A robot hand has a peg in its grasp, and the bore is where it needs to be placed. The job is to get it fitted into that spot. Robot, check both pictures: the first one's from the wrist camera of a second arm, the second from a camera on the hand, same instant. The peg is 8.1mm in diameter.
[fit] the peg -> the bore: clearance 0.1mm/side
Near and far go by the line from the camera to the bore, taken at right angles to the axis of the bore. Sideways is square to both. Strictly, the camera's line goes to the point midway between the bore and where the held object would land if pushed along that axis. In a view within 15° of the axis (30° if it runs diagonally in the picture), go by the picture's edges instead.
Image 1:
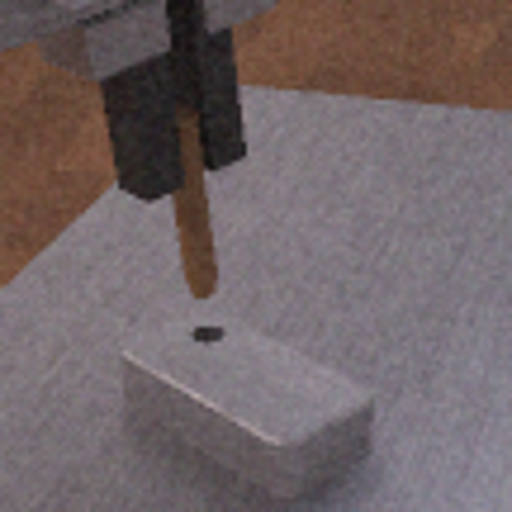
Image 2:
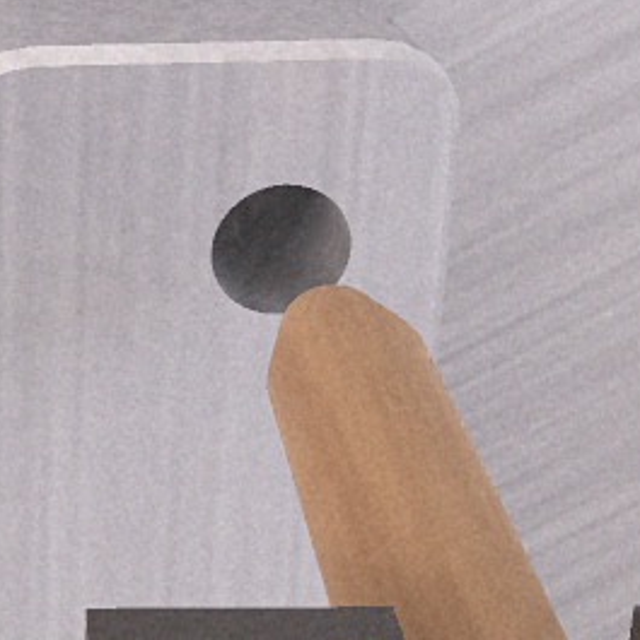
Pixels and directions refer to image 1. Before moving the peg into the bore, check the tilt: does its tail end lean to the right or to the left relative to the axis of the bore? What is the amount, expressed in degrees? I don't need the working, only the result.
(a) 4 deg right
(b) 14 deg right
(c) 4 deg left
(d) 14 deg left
c
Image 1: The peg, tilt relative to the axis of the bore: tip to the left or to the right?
right
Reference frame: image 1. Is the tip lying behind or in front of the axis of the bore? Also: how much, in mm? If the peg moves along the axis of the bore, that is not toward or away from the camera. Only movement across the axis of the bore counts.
0.4 mm behind
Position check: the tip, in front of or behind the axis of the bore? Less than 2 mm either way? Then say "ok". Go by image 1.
ok
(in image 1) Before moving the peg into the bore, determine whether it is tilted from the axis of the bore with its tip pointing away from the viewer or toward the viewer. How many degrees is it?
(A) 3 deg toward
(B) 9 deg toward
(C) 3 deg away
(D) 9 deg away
C
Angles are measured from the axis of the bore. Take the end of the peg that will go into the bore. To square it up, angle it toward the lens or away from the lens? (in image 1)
Toward the lens
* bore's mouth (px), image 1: (208, 334)
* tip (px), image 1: (203, 292)
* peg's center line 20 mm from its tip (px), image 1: (193, 219)
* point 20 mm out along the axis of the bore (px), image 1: (204, 260)
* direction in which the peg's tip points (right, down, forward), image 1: [0.07, 0.84, 0.54]
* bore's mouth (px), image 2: (281, 250)
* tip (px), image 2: (331, 331)
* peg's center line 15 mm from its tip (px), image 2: (393, 492)
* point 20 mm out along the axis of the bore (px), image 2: (387, 430)
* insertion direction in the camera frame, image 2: [-0.09, -0.32, 0.94]
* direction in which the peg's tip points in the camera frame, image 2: [0.00, -0.32, 0.95]
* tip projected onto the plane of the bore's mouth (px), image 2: (277, 239)
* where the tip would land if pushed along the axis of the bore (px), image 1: (206, 333)
